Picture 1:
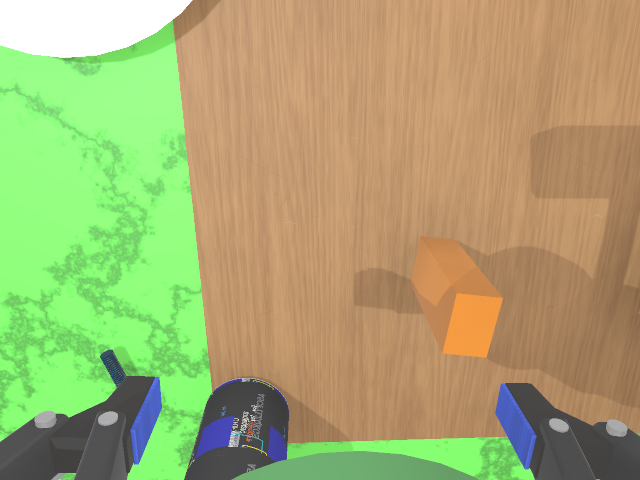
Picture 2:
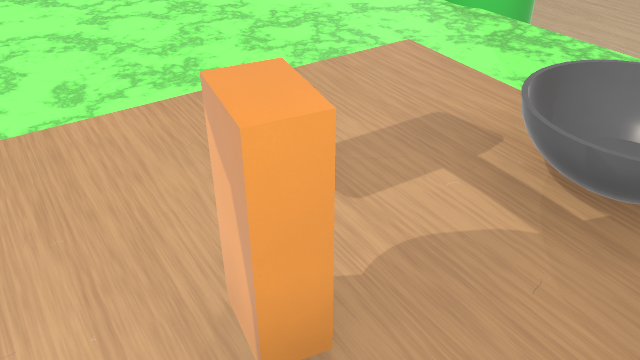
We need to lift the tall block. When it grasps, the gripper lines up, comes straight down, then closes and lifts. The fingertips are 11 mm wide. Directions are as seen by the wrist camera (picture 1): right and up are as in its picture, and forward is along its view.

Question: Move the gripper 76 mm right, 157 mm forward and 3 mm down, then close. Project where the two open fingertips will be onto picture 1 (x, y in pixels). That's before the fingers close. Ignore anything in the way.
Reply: (368, 318) and (529, 322)

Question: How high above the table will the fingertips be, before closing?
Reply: 63 mm

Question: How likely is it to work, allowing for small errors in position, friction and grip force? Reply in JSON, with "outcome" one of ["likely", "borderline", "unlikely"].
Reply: {"outcome": "likely"}
